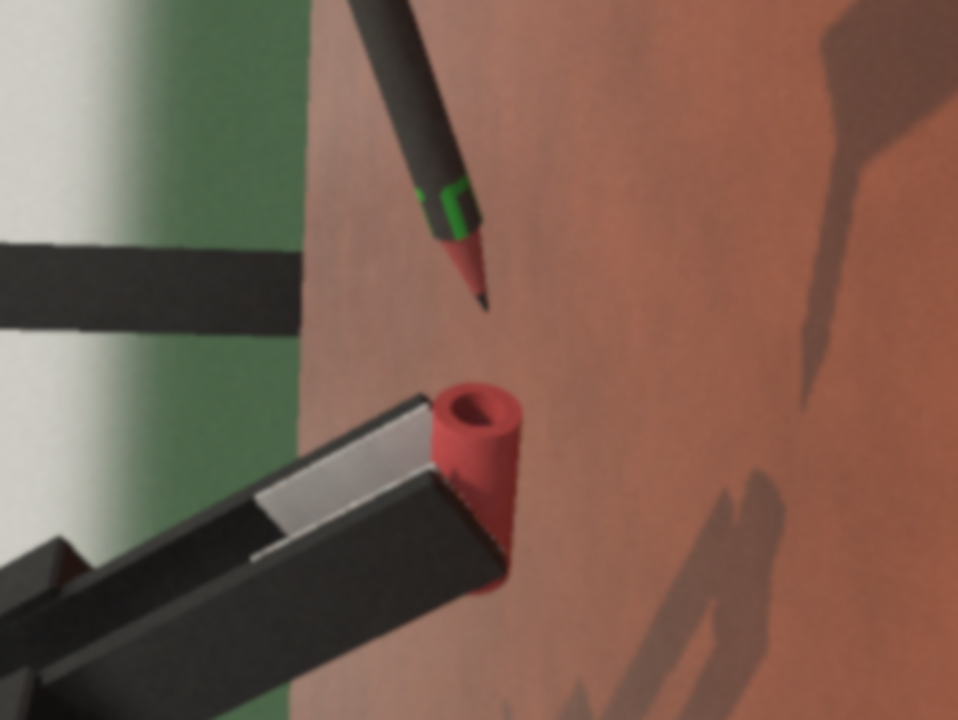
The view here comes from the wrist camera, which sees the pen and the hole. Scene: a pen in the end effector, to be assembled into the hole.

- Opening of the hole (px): (477, 409)
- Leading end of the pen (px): (486, 310)
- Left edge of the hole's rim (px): (450, 406)
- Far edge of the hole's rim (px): (478, 392)
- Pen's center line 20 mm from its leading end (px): (446, 195)
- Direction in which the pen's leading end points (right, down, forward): [0.33, 0.84, 0.43]
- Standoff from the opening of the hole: 19.8 mm
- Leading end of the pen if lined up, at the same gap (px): (484, 298)
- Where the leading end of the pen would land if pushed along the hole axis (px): (479, 422)
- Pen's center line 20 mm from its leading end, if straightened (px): (494, 187)
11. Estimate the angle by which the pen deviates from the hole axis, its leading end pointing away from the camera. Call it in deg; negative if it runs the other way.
4
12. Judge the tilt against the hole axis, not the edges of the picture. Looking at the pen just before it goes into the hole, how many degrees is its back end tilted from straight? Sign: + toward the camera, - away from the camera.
+4°
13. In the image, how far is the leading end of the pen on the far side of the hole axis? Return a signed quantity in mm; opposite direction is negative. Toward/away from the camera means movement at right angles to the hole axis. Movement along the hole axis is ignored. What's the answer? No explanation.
-3.1
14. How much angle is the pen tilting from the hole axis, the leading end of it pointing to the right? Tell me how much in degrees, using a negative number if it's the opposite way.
19
